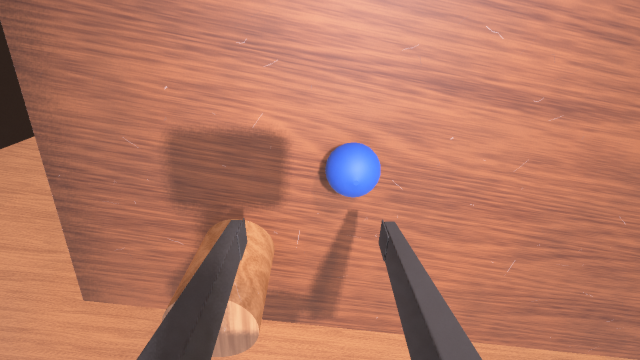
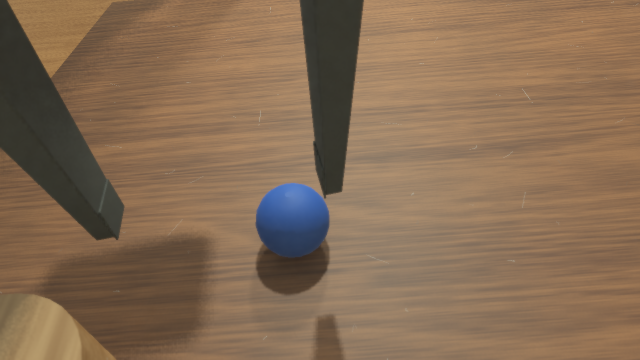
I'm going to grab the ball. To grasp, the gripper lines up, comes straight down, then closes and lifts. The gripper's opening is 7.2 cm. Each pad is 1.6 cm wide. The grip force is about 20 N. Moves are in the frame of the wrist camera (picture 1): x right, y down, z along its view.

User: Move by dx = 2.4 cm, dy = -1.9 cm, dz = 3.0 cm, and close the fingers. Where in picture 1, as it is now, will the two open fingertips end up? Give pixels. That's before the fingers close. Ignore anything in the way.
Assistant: (296, 192) and (407, 193)

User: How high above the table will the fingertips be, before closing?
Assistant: 2.0 cm

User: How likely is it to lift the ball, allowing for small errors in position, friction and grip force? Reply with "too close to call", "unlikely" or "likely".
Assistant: too close to call
